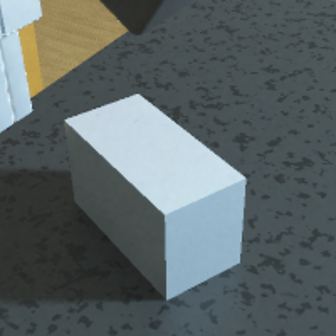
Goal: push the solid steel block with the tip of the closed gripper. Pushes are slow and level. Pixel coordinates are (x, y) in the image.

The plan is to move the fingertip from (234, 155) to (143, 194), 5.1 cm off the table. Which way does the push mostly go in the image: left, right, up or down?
left

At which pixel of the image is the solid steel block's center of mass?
(151, 191)

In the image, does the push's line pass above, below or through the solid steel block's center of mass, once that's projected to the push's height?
Below it

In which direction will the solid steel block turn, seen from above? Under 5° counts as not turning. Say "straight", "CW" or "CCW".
CW
